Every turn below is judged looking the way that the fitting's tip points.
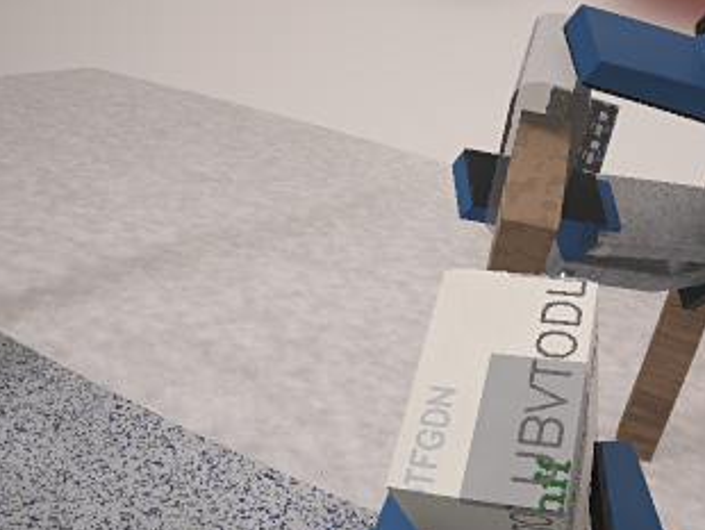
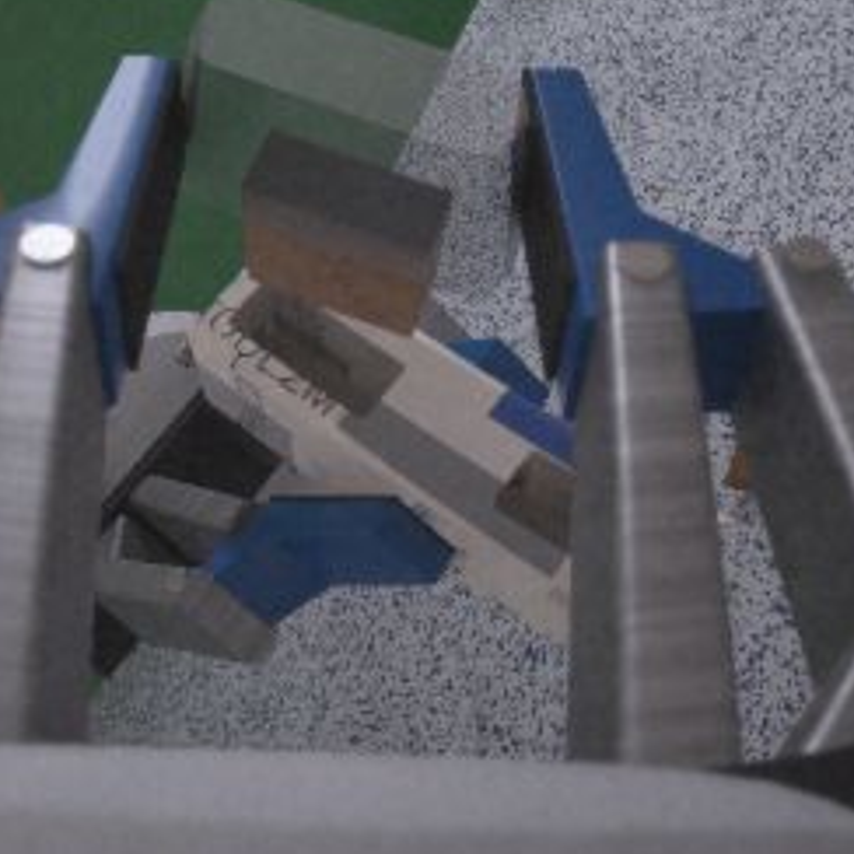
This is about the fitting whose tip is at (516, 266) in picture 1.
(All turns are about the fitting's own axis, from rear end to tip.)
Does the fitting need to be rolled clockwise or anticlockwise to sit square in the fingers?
anticlockwise
